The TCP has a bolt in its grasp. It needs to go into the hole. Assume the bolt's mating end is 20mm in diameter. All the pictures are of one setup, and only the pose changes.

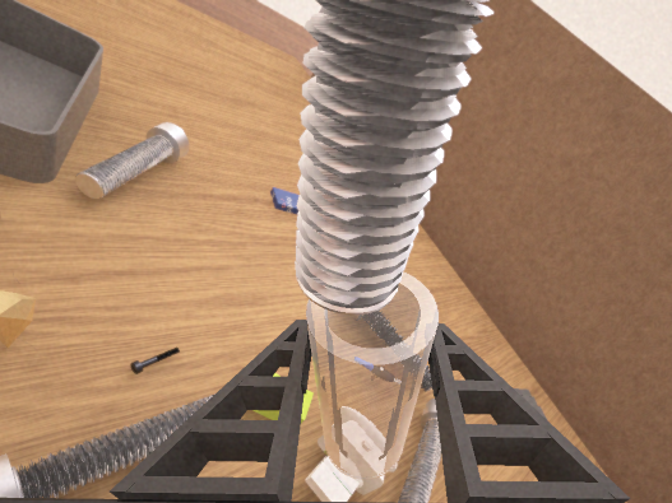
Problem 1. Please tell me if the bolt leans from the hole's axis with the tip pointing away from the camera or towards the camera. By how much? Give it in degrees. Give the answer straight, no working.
Towards, 0.8°
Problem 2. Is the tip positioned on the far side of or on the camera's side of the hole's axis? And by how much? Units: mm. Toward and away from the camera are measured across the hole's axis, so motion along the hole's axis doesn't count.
Camera's side, 1.4 mm
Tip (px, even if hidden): [347, 278]
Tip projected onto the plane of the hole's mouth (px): [347, 313]
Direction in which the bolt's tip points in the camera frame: [-0.17, 0.67, 0.73]

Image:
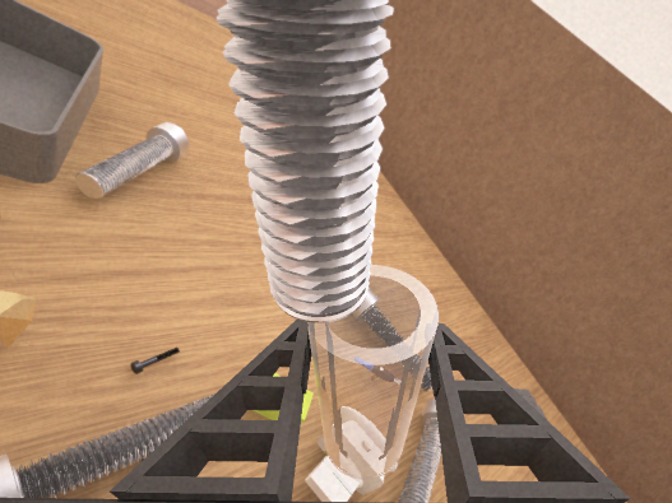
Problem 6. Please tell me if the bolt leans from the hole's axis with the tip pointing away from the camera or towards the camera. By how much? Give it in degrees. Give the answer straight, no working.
Away, 0.3°
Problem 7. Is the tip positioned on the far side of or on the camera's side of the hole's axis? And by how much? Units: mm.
Far side, 1.6 mm
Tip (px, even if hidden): [320, 288]
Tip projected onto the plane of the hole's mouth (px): [322, 304]
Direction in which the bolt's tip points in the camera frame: [-0.06, 0.66, 0.75]

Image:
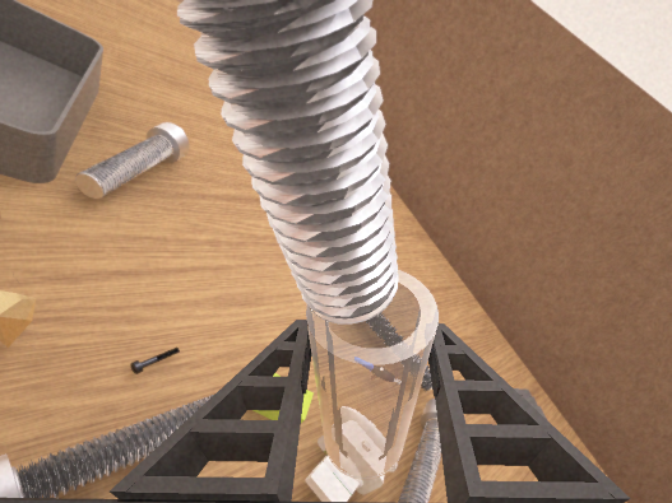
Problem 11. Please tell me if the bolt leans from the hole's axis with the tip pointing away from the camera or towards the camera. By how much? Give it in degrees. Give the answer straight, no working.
Away, 6.1°
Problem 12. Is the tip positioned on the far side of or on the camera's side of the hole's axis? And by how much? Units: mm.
Far side, 1.3 mm
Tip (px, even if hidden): [351, 286]
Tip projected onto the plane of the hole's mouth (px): [351, 303]
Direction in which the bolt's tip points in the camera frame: [0.13, 0.58, 0.80]

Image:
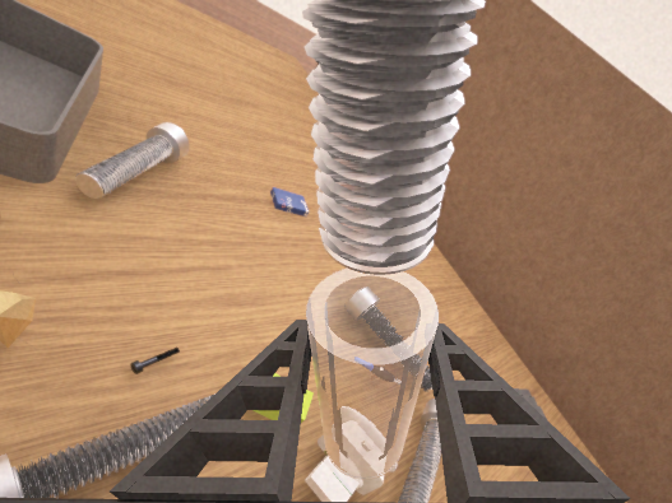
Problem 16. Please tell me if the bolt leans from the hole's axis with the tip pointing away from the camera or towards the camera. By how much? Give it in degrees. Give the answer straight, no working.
0.0°
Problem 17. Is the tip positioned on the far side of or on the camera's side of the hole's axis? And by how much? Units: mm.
0.0 mm
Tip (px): [377, 239]
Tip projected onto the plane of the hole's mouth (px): [372, 309]
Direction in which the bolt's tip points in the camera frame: [-0.03, 0.67, 0.74]

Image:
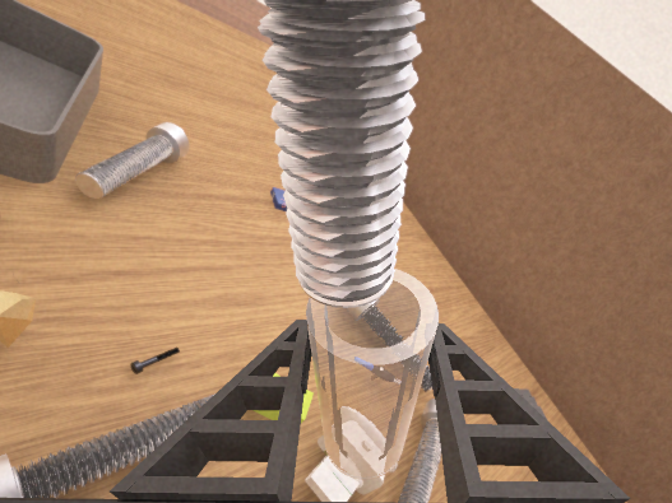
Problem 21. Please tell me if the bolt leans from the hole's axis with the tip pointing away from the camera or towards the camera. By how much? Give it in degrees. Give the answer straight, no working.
0.0°
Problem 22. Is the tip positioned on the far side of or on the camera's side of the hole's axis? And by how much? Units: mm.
Far side, 3.0 mm
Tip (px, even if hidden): [345, 274]
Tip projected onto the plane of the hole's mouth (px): [346, 298]
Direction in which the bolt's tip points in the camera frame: [-0.03, 0.67, 0.74]

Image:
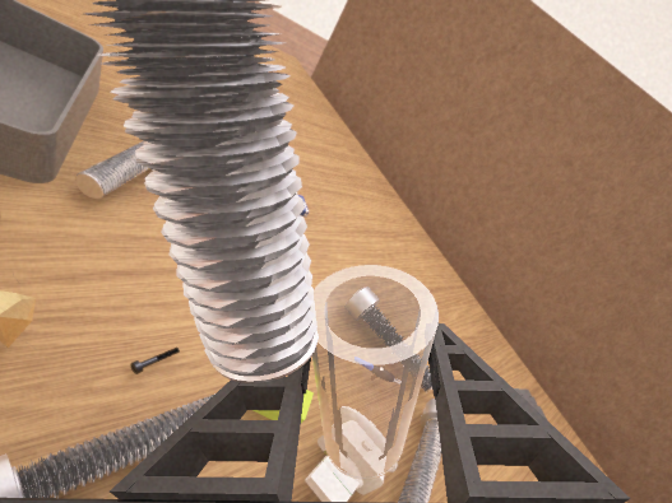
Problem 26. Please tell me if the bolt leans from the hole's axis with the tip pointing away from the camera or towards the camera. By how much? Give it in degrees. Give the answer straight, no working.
Towards, 11.2°
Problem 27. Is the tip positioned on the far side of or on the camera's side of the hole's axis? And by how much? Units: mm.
Camera's side, 8.5 mm
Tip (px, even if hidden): [265, 345]
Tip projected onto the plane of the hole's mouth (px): [267, 353]
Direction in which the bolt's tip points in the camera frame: [0.00, 0.80, 0.60]

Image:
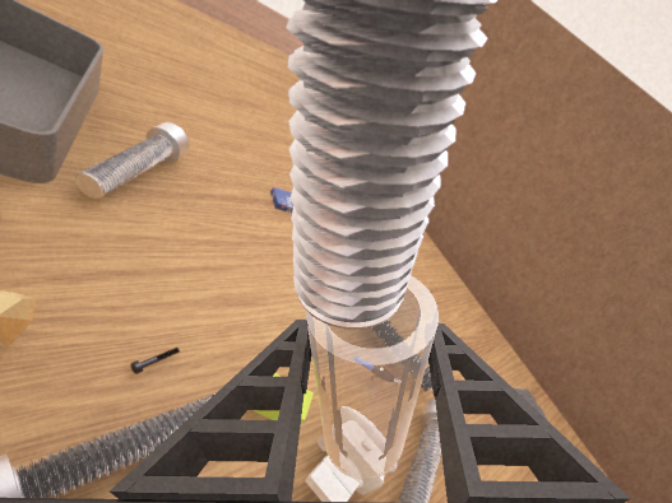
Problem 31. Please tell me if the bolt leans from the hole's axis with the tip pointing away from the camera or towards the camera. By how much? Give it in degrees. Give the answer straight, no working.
Away, 0.8°
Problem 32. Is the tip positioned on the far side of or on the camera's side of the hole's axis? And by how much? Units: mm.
Camera's side, 5.4 mm
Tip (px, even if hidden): [349, 288]
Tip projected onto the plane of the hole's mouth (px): [350, 328]
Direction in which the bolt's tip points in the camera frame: [-0.13, 0.65, 0.75]

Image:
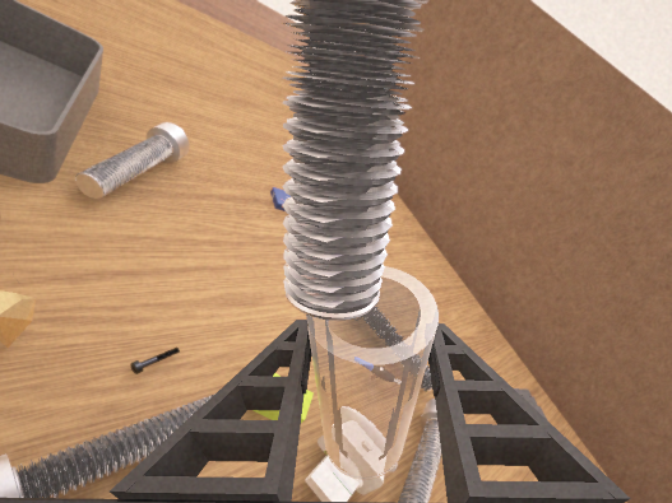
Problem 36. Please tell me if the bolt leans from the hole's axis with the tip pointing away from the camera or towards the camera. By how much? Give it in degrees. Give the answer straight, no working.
Towards, 14.0°
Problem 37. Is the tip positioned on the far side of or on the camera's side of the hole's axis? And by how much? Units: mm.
Far side, 1.3 mm
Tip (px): [332, 294]
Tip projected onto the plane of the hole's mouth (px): [332, 304]
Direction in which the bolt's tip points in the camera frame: [-0.12, 0.82, 0.55]
